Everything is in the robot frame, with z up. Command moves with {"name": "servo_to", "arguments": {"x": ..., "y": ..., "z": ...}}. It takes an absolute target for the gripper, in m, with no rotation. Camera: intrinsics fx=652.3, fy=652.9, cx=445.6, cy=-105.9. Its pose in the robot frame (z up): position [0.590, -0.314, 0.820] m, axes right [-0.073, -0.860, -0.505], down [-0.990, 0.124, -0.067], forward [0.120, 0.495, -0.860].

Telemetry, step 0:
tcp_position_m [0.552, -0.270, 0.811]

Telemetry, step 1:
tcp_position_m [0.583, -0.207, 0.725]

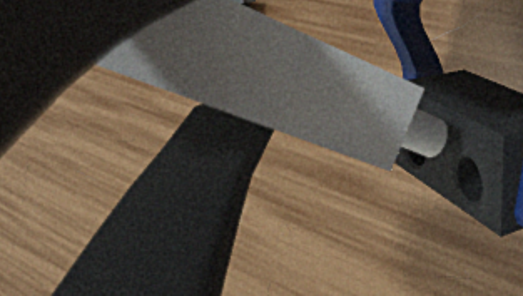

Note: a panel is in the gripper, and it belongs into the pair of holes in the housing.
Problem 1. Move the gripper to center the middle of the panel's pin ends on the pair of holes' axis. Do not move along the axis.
{"name": "servo_to", "arguments": {"x": 0.575, "y": -0.212, "z": 0.727}}
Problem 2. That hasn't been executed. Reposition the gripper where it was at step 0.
{"name": "servo_to", "arguments": {"x": 0.552, "y": -0.270, "z": 0.811}}
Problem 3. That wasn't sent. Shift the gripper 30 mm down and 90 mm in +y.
{"name": "servo_to", "arguments": {"x": 0.583, "y": -0.117, "z": 0.695}}
